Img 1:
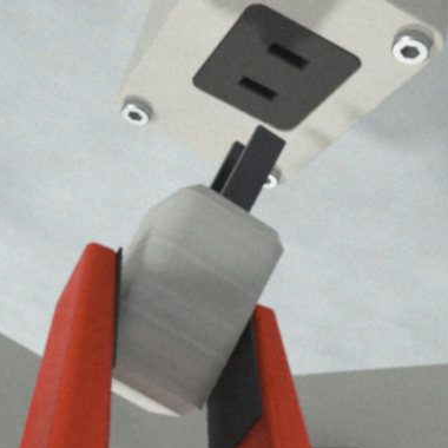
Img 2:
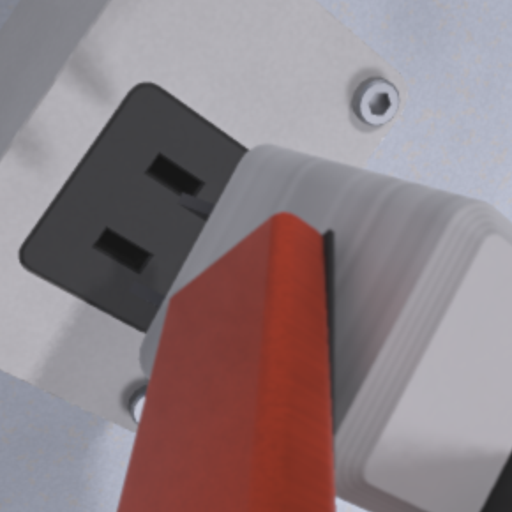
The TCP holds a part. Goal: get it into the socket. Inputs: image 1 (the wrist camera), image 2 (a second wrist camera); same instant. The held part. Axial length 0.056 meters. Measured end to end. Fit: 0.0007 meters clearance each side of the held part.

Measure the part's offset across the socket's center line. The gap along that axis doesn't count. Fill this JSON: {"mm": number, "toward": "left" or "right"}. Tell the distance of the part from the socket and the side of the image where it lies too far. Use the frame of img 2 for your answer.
{"mm": 1, "toward": "left"}
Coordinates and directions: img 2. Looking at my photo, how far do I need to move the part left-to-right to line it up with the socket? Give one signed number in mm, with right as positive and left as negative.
+1 mm
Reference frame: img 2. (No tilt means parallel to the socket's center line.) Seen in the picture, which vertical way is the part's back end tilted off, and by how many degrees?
Up, 6°
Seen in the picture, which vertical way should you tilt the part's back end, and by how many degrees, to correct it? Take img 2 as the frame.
Down, 6°
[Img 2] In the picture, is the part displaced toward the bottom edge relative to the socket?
No
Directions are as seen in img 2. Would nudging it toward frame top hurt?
Yes
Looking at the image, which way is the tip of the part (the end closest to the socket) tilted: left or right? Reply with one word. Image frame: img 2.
left
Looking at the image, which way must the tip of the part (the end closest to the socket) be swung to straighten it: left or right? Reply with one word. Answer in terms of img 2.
right
